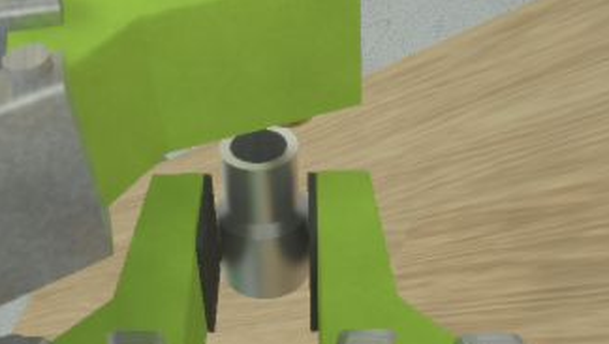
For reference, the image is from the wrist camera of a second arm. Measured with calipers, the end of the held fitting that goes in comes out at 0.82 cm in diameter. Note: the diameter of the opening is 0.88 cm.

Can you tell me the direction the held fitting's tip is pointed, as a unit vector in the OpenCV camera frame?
[0.09, 0.75, 0.65]
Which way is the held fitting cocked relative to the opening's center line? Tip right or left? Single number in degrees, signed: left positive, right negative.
-2
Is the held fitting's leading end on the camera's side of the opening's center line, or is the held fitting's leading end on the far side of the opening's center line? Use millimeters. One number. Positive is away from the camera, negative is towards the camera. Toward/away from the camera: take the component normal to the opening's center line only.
1
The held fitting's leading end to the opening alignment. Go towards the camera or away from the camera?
towards
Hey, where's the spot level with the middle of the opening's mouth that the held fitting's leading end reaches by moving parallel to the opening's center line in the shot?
[290, 139]
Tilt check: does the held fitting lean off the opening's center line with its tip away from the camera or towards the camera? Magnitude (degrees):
2 degrees away
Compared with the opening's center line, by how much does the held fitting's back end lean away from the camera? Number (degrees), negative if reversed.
-2
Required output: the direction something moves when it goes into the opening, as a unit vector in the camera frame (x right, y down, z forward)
[0.06, 0.78, 0.62]
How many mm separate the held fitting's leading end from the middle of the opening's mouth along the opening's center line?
5 mm
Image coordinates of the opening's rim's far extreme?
[258, 128]
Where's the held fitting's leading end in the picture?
[289, 111]
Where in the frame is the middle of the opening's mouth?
[258, 145]
